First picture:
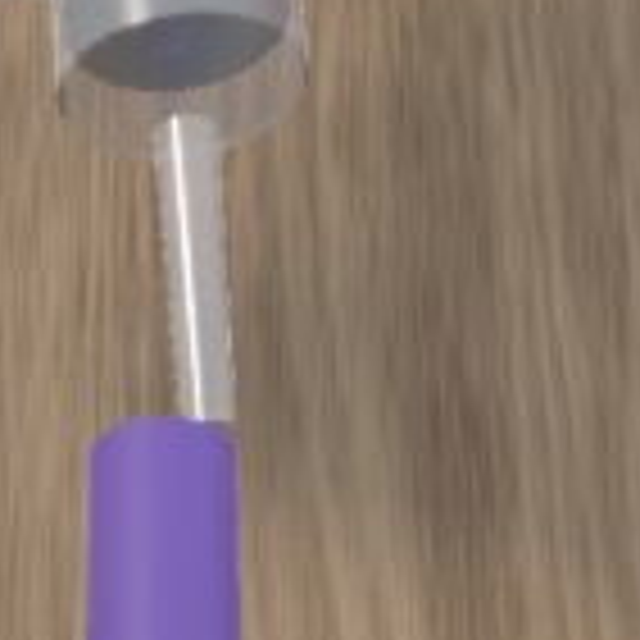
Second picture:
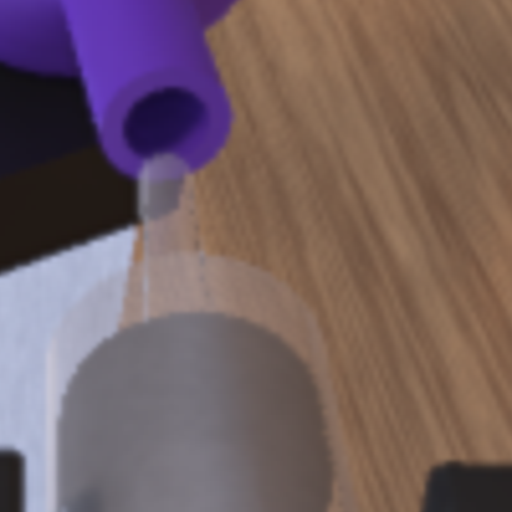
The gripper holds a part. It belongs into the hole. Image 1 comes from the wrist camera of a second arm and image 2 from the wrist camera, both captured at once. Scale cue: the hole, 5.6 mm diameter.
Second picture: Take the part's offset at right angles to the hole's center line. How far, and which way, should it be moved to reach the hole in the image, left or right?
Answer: 1.0 mm right

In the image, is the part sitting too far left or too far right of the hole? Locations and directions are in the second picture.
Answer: Left

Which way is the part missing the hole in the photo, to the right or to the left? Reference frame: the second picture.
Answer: It's missing it to the left.

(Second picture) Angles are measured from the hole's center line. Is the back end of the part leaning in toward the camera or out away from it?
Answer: toward

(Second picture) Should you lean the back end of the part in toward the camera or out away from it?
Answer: away

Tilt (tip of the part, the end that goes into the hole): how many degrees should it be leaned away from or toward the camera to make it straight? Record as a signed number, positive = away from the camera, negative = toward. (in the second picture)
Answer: -7°

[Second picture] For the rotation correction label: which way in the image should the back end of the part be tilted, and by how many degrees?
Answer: Right, 6°

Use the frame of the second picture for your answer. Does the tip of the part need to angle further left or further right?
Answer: Further left

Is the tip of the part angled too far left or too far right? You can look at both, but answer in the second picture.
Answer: Too far right

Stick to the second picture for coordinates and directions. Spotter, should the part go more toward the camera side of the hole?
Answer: Yes
